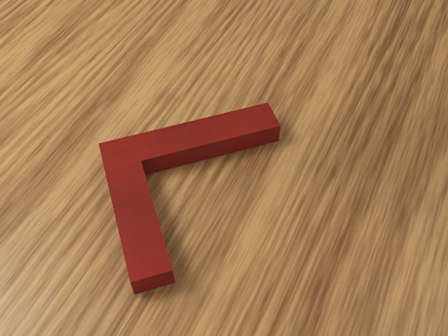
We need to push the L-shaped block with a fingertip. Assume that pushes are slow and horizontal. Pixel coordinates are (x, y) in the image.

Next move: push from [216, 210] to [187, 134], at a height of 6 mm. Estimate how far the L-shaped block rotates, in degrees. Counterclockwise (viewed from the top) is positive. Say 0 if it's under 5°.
21

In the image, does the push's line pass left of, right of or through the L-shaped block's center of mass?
Right of it

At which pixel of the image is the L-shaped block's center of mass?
[170, 172]
